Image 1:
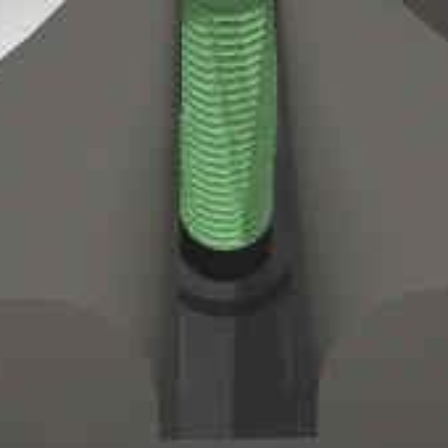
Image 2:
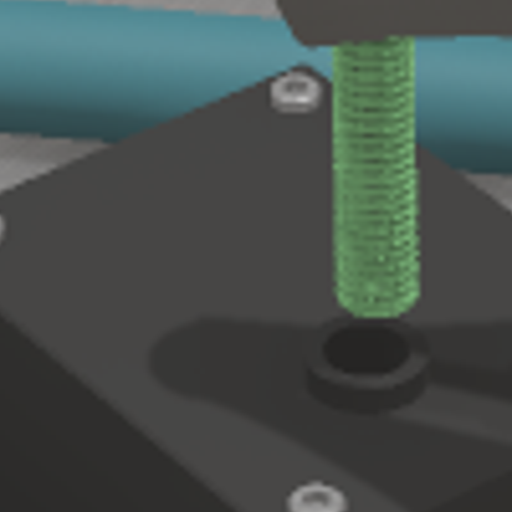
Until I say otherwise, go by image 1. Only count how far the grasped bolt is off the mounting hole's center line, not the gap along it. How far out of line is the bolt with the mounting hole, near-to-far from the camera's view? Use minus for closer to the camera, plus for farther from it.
-1 mm

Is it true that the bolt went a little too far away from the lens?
No
